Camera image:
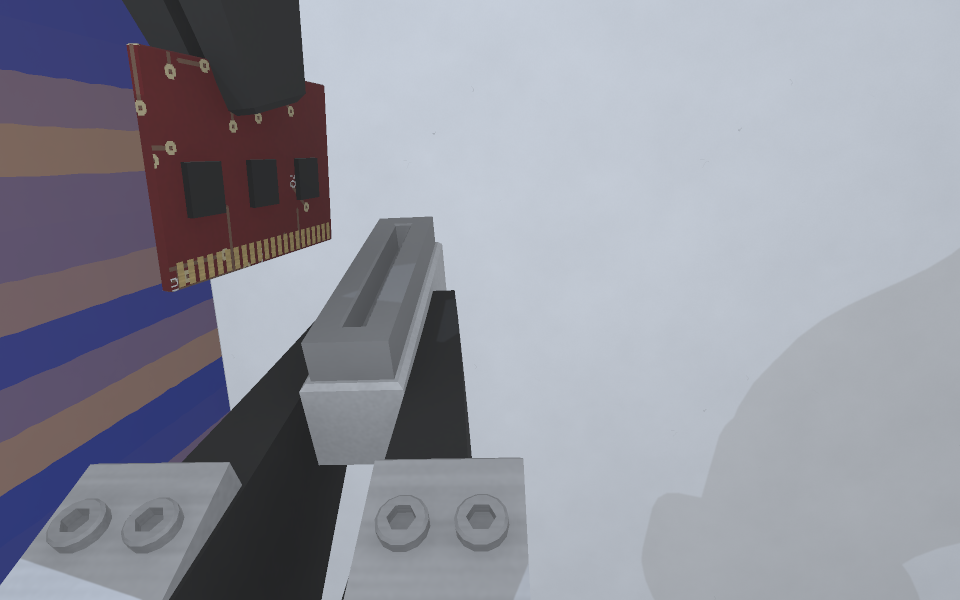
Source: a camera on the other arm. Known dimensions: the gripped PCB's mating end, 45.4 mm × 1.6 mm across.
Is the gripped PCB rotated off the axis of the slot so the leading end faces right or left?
Left
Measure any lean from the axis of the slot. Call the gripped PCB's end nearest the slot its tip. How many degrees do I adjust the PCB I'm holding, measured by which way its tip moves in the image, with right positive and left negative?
8°
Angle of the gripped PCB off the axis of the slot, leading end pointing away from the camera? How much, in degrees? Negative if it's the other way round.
-9
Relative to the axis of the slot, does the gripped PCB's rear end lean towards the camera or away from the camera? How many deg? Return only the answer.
Away, 9°
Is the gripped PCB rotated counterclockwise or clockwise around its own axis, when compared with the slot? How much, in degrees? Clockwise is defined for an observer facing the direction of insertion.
Clockwise, 11°
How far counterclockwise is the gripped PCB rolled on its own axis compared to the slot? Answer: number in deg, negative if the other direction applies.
-11
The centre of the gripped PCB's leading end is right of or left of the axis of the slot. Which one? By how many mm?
Left, 20.8 mm
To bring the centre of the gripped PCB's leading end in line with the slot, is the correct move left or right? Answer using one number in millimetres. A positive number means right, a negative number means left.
20.8
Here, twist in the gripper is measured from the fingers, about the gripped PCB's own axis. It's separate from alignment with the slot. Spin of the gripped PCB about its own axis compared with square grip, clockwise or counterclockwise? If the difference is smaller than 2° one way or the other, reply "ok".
Counterclockwise
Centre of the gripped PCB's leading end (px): [266, 259]
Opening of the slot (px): [382, 264]
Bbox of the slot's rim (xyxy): [341, 223, 410, 326]
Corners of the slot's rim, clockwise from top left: [395, 224], [410, 223], [364, 325], [341, 326]
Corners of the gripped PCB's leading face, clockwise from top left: [164, 291], [324, 239], [330, 239], [174, 292]
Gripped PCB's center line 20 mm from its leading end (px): [256, 146]
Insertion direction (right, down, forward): [0.05, 0.88, 0.46]
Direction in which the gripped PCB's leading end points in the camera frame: [-0.04, 0.96, 0.29]
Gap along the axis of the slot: 4.7 mm
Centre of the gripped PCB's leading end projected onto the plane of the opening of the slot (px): [272, 282]
